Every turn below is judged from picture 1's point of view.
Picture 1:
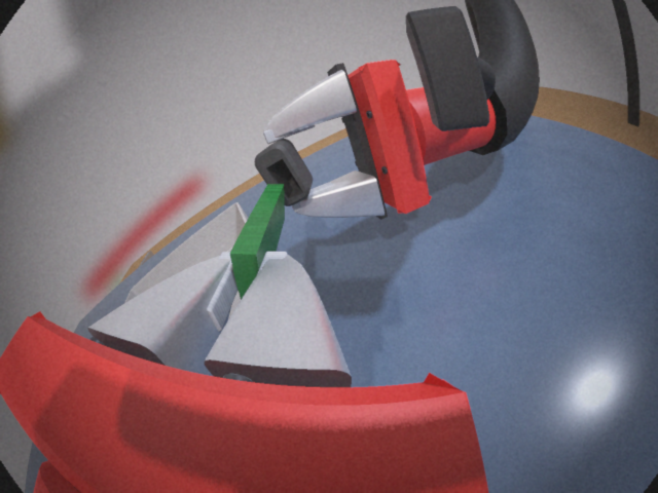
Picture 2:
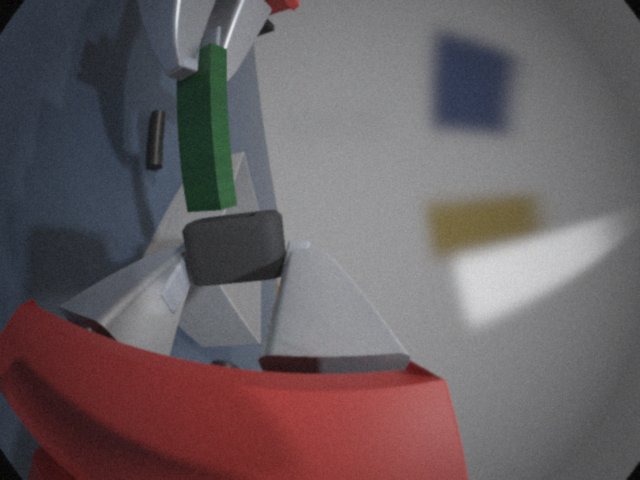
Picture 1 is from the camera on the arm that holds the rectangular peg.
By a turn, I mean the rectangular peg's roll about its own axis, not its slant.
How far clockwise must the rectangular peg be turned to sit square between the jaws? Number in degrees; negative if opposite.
-5
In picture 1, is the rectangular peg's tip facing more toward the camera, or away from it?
Away
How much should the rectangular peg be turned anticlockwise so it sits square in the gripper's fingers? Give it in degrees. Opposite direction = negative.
5
